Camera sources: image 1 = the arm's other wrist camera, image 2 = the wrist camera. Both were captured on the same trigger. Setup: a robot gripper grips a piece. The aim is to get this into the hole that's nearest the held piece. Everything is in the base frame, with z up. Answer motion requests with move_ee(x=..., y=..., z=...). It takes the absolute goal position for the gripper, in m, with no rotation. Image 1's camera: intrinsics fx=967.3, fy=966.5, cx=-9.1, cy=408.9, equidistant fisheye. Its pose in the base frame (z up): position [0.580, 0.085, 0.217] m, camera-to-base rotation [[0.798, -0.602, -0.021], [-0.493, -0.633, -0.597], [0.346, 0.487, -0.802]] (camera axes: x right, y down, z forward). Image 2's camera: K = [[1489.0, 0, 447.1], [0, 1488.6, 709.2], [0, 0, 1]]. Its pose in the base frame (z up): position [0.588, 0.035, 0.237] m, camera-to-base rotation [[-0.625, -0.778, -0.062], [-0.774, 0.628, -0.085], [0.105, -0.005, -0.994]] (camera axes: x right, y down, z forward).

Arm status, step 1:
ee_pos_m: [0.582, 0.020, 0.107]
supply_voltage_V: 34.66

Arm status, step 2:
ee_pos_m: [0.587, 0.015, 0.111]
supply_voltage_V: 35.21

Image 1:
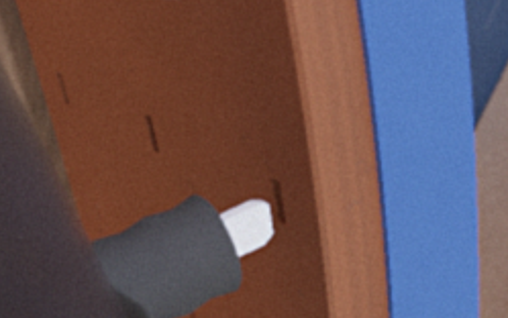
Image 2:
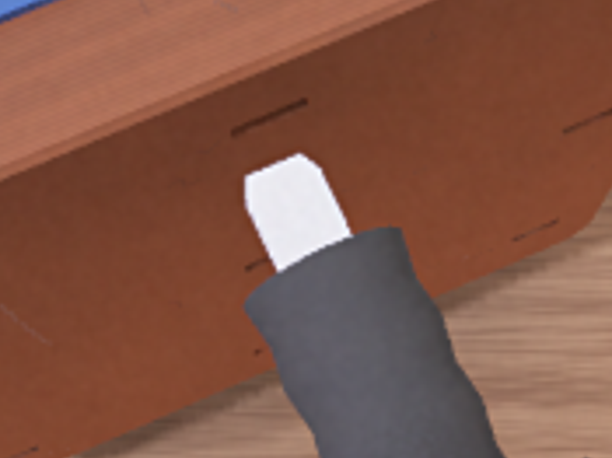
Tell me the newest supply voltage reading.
35.21 V
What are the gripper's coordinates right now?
[0.587, 0.015, 0.111]
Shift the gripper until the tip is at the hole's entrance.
move_ee(x=0.592, y=0.011, z=0.104)
